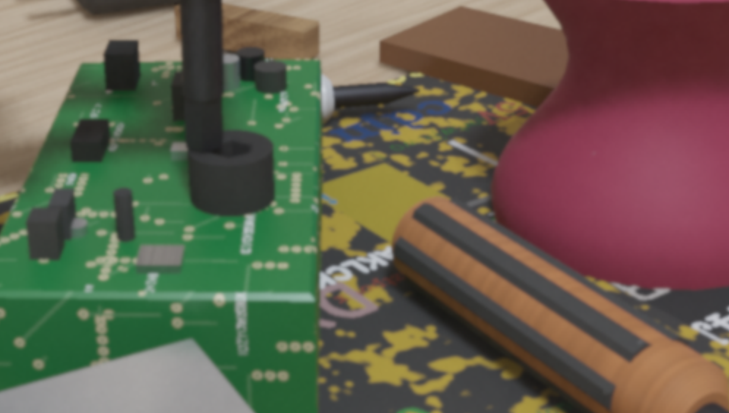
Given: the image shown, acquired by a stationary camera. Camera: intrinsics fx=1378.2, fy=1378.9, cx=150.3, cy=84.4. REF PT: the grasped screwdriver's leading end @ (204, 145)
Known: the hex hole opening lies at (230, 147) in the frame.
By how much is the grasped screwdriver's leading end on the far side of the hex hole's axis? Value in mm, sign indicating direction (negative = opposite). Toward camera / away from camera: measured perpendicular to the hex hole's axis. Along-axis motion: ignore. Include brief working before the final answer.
Lower end at (204, 145), hex hole at (230, 147)
Gap along the axis ≈ 0.3 mm
Pushed straight in, it lands at (204, 146)
Its miss has a component of 1.7 px away from the camera
Scale that way ≈ 2.42 px/mm
Offset = 1.7 / 2.42 = 0.7 mm
Final answer: 0.7
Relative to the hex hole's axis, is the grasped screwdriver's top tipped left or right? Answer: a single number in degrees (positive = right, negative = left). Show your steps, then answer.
Lower end at (204, 145)
20 mm back along its center line: (201, 37)
If it were straight, that would be at (198, 36)
The difference has a component of 3.0 px right
At about 6.01 px/mm, that's 3.0 / 6.01 = 0.5 mm
Its top leans asin(0.5 / 20) = 1° that way, so its lower end points left
Final answer: 1
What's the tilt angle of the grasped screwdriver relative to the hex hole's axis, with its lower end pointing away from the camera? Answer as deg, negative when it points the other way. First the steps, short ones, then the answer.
Lower end at (204, 145)
20 mm back along its center line: (201, 37)
If it were straight, that would be at (198, 36)
The difference has a component of 1.1 px towards the camera
At about 2.05 px/mm, that's 1.1 / 2.05 = 0.5 mm
Its top leans asin(0.5 / 20) = 1° that way, so its lower end points away from the camera
Final answer: 1
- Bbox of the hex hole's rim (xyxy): [210, 138, 250, 156]
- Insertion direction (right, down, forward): [0.06, 0.93, 0.37]
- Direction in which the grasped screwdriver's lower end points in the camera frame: [0.04, 0.92, 0.40]
